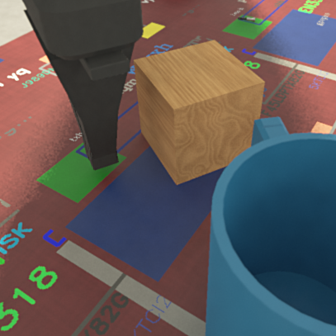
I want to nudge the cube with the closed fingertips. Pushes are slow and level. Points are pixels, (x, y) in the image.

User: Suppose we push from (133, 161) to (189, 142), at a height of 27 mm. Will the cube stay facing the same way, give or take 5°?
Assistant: No.
